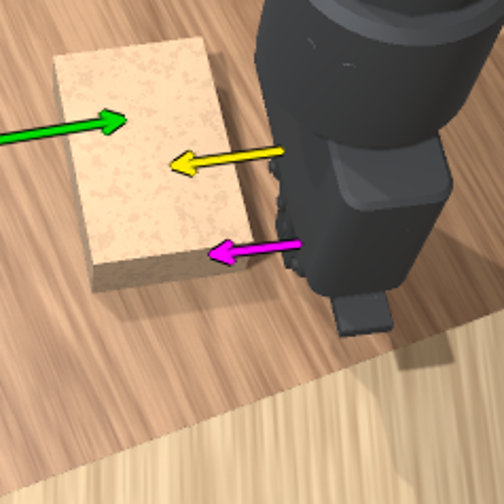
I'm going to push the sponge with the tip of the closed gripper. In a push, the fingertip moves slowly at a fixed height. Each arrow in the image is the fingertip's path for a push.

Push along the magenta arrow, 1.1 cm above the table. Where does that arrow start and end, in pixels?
From [298, 243] to [213, 254]

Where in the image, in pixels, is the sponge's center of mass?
[147, 162]

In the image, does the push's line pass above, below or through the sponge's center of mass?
Below it

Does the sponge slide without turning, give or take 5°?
No.
